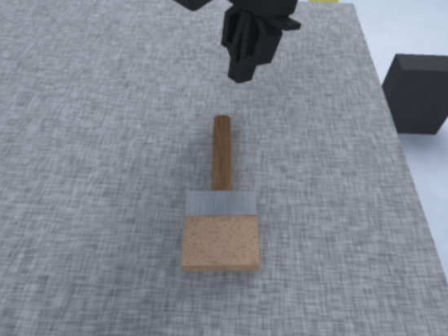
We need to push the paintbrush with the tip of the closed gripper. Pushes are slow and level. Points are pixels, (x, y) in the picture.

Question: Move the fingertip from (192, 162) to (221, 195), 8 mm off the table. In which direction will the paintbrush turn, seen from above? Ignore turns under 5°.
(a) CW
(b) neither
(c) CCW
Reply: a
